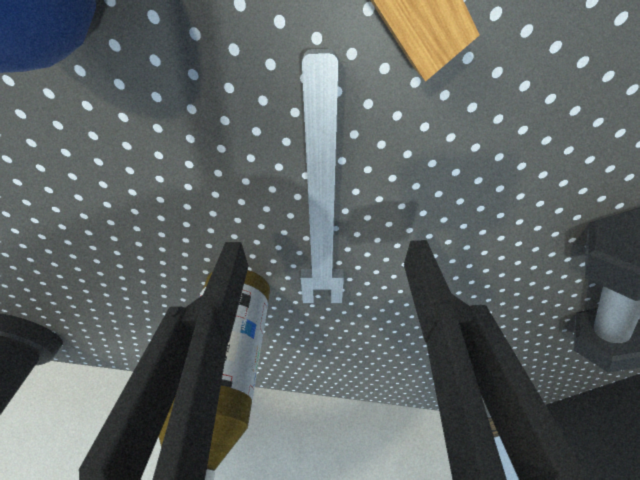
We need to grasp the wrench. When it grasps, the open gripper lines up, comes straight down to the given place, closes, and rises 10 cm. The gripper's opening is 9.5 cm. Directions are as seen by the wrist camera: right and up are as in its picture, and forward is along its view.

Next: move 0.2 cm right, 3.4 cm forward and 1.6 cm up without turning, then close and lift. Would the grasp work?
Yes.

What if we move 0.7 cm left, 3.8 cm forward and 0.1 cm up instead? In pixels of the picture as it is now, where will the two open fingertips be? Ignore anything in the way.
(249, 250) and (381, 249)

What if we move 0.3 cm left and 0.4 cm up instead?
(239, 247) and (400, 245)

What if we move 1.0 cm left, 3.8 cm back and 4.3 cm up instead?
(201, 165) and (410, 162)

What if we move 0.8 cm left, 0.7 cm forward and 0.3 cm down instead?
(235, 259) and (389, 258)

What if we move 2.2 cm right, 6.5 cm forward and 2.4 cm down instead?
(293, 280) and (409, 279)

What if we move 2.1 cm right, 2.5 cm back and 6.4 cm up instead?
(274, 130) and (465, 127)
